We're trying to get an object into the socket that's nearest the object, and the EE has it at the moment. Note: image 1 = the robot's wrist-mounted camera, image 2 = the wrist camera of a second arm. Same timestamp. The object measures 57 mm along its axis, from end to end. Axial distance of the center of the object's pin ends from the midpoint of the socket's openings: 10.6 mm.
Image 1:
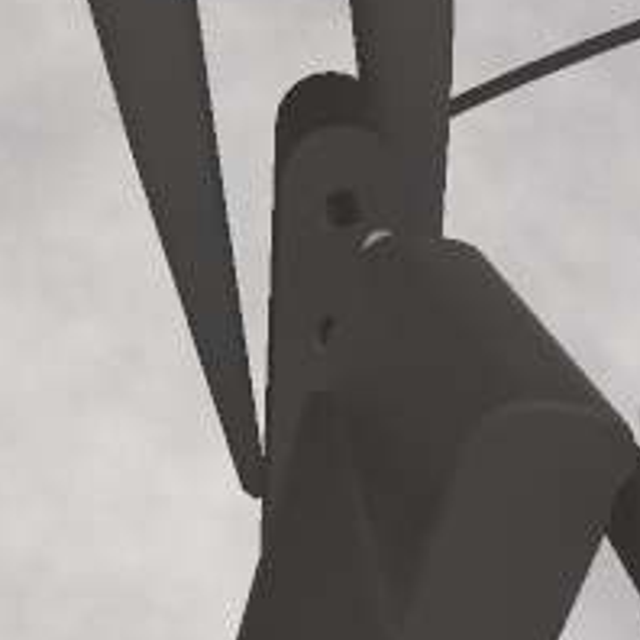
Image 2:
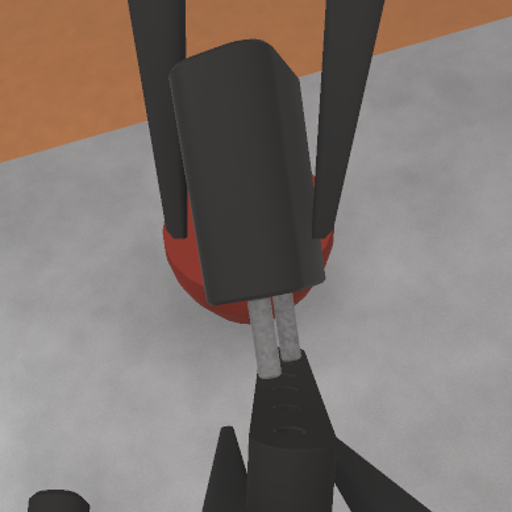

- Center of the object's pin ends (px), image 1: (357, 308)
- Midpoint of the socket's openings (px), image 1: (338, 274)
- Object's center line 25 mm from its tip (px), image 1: (414, 400)
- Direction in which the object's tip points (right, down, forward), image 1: [-0.17, -0.43, 0.88]
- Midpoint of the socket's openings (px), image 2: (288, 418)
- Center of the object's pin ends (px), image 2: (281, 367)
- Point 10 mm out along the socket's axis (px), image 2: (290, 371)
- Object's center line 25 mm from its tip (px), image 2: (263, 245)
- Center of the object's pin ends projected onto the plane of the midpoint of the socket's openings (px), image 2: (279, 417)
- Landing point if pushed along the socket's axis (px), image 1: (351, 275)
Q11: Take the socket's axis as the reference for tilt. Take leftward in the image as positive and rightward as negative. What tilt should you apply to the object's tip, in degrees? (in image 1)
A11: -11°
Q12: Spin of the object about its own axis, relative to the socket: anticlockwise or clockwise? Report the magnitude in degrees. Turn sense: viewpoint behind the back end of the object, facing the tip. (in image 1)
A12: 14° clockwise
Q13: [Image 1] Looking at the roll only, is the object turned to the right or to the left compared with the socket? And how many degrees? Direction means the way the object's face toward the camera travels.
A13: 14° right
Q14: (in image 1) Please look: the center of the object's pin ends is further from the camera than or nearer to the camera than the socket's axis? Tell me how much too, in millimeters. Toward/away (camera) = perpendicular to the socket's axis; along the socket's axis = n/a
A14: 0.6 mm further
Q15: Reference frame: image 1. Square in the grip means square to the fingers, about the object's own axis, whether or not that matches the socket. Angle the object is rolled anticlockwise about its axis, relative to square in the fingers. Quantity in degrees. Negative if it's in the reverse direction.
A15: -14
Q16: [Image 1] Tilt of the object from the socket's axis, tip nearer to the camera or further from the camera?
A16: Nearer
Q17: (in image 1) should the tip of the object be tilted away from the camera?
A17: yes
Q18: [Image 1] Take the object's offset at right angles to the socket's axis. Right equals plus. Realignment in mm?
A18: -1.8 mm
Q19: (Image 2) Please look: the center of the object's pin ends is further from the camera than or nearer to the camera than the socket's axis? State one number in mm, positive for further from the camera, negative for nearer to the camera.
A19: +0.1
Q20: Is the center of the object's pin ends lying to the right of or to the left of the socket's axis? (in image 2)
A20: Left
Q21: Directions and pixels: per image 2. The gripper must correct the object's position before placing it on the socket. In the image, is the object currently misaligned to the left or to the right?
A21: To the left
